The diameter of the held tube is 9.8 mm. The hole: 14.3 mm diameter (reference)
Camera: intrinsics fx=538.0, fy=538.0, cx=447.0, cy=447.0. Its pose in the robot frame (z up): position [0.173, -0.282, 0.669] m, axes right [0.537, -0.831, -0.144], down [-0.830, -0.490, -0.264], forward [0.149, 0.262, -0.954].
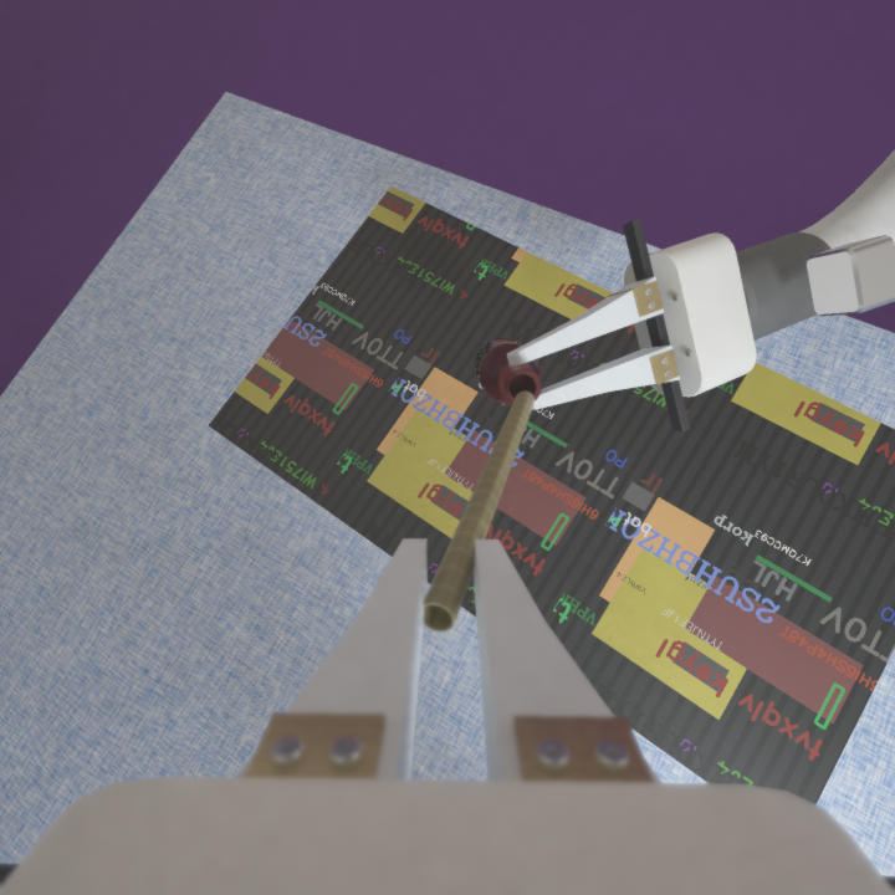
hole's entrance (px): (522, 387)
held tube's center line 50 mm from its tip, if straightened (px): (540, 418)
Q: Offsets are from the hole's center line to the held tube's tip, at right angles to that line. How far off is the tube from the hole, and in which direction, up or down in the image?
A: 4.7 mm down
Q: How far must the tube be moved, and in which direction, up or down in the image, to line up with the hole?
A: 4.7 mm up
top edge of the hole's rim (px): (523, 374)
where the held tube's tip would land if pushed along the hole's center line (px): (522, 396)
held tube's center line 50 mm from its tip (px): (508, 441)
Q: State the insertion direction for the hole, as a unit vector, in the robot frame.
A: [0.35, 0.36, -0.86]
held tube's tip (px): (525, 400)
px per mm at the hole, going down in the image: 1.9
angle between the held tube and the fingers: 20°
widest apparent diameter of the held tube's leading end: 19 px
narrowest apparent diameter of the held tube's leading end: 18 px
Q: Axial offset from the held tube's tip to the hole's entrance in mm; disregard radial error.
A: Unclear when looking along the axis: about 2 to 33 mm. A look from the side would settle it.
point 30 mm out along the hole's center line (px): (530, 396)
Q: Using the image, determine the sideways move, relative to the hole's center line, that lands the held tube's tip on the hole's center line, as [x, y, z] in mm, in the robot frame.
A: [3.8, 1.7, 2.3]
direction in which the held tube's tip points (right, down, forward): [0.27, -0.43, 0.86]
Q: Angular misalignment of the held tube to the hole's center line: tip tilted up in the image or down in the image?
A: up
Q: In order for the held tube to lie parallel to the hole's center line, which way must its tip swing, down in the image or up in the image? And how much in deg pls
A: down, 12°
